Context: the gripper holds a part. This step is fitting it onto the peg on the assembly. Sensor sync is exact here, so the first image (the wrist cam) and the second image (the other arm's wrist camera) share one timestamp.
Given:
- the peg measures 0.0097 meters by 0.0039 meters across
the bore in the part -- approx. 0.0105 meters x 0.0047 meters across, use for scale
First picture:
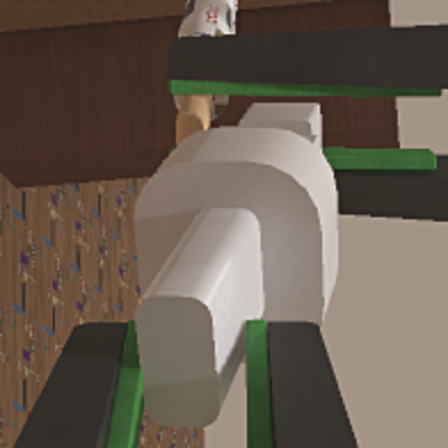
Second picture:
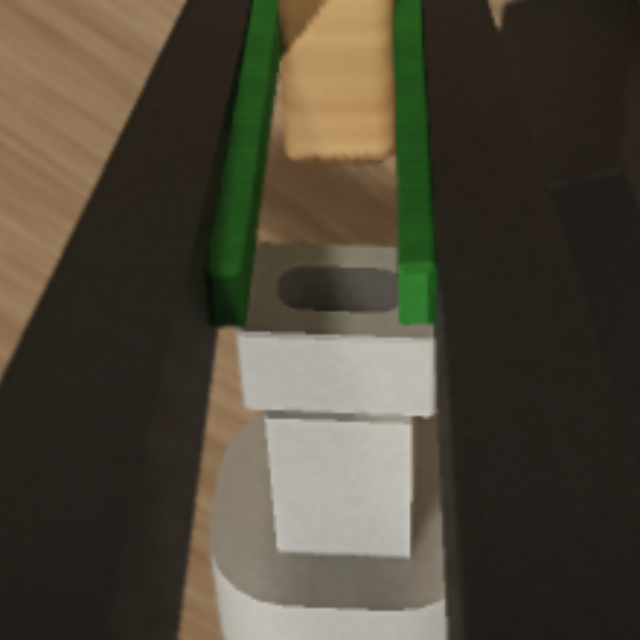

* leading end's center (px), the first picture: [287, 156]

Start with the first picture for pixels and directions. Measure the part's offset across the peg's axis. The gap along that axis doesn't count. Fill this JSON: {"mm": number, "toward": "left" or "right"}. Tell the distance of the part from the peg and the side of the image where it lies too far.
{"mm": 14.4, "toward": "right"}

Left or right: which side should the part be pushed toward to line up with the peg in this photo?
left
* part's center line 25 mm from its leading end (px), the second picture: [348, 473]

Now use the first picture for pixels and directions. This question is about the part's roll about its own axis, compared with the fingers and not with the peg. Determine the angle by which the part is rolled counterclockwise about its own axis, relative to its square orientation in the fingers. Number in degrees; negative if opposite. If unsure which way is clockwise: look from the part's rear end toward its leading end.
3.1
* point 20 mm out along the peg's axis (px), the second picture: [347, 335]
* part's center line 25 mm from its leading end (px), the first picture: [257, 213]
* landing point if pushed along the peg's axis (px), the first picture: [287, 150]

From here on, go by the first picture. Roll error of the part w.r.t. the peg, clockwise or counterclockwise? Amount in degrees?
3.1 degrees counterclockwise

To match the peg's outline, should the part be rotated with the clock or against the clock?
with
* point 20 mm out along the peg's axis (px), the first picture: [182, 191]
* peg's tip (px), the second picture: [341, 157]
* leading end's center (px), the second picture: [341, 288]
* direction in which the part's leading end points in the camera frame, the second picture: [0.01, -0.76, -0.65]
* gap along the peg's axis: 3.0 mm
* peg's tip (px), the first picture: [189, 146]
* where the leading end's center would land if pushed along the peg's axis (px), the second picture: [340, 259]

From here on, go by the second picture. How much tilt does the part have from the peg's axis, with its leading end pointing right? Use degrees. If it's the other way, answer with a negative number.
-0.3
